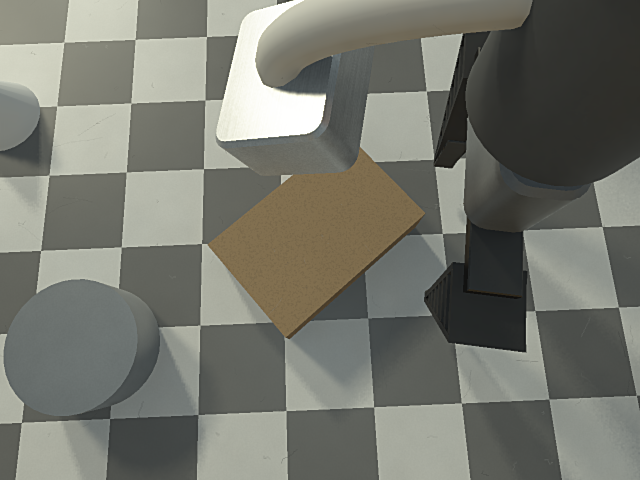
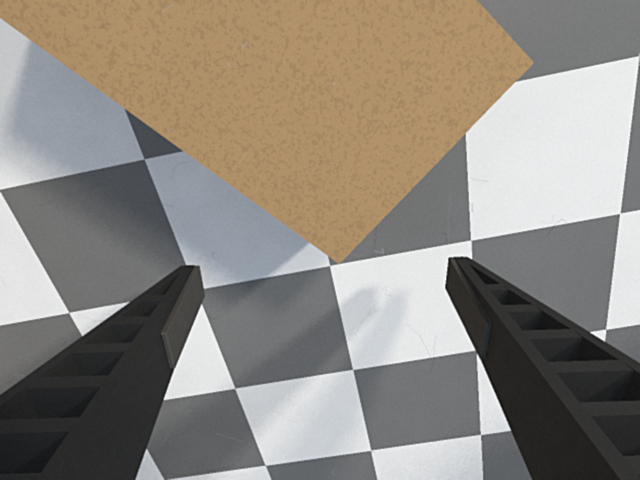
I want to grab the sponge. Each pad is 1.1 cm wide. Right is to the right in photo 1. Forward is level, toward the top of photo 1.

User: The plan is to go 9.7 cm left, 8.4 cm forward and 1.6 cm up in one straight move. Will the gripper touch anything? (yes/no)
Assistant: yes
